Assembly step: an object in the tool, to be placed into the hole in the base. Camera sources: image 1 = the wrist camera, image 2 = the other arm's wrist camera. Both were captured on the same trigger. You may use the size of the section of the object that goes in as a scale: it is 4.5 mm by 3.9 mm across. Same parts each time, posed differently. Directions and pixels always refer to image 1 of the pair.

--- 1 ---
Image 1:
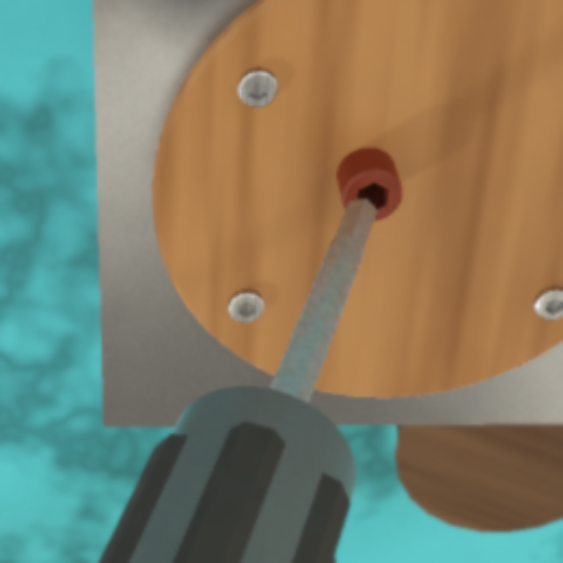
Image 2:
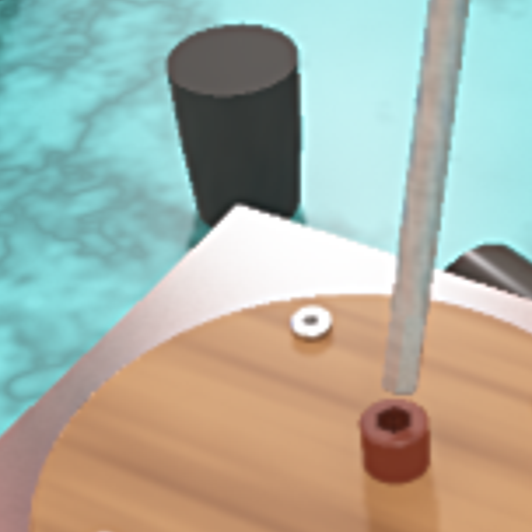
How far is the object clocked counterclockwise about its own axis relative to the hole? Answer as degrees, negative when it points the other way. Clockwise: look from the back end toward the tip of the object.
-13
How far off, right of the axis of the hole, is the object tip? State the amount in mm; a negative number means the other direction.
-1.8

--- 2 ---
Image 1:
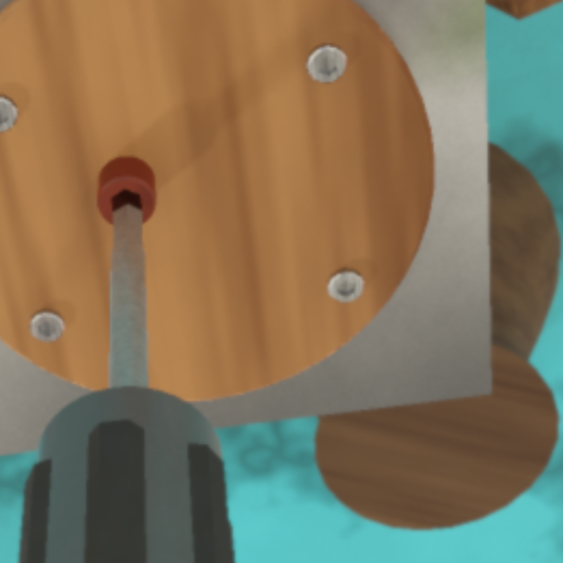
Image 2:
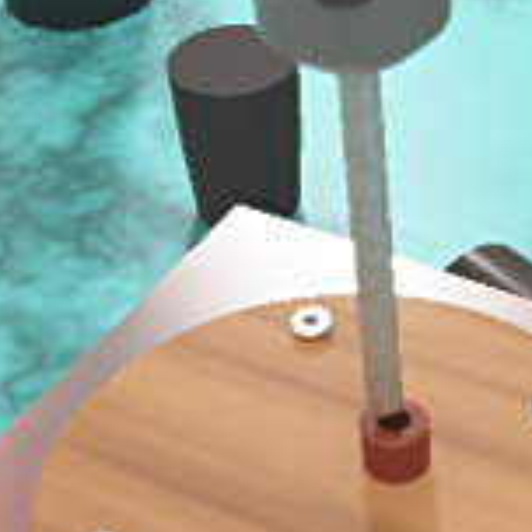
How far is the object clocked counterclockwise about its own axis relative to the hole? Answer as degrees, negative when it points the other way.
-9
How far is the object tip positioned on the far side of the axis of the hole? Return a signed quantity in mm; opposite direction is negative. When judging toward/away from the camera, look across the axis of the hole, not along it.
+1.1
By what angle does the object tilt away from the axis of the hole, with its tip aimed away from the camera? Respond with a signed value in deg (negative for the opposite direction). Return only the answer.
0
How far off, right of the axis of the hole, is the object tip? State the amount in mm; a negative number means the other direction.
+0.2

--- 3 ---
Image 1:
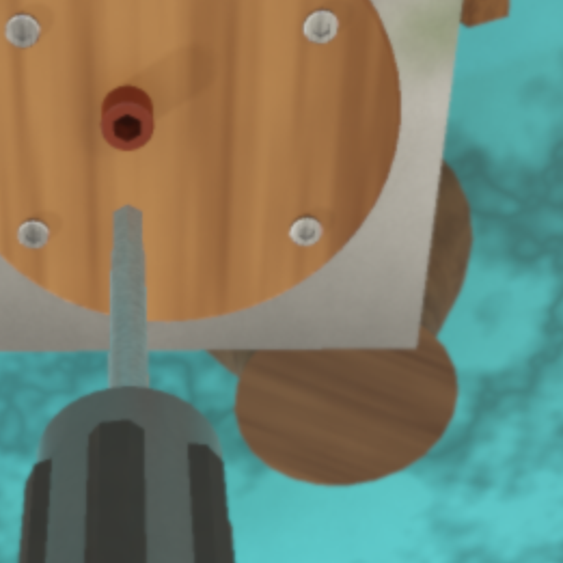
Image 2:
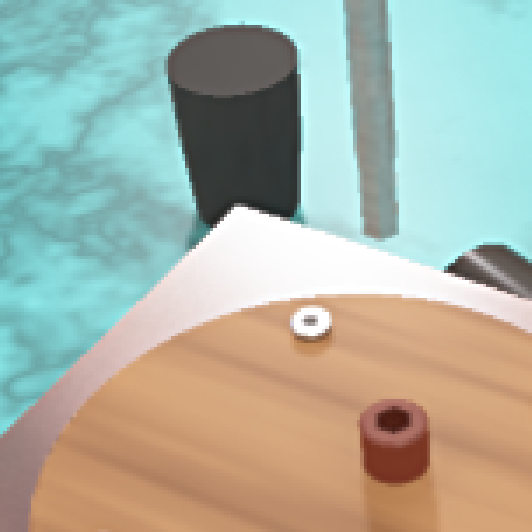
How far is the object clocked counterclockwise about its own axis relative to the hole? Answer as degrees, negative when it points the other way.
0
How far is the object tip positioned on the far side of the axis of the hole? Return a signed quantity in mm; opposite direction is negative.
0.0
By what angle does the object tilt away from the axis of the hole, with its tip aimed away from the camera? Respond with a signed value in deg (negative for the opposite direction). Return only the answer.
0
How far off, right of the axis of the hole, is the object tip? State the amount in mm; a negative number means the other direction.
0.0

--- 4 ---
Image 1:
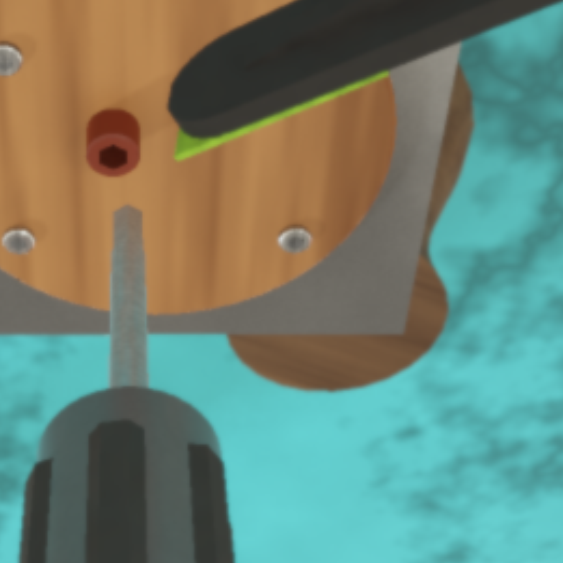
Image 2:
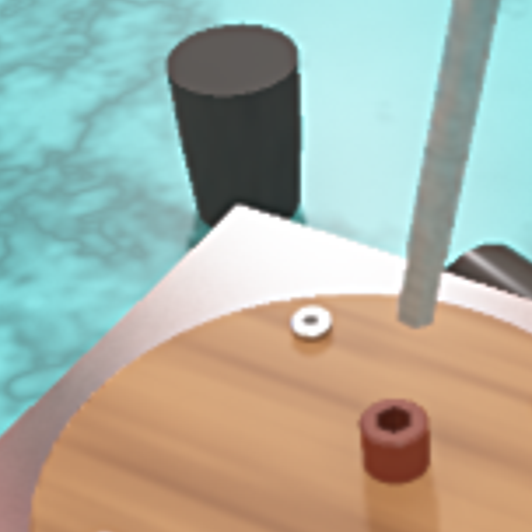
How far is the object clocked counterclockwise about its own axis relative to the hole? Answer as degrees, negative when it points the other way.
0
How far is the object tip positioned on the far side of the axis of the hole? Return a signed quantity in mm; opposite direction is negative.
-4.9
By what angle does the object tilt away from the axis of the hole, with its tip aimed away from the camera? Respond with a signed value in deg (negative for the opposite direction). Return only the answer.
+12
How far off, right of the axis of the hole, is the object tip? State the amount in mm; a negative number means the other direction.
+2.1
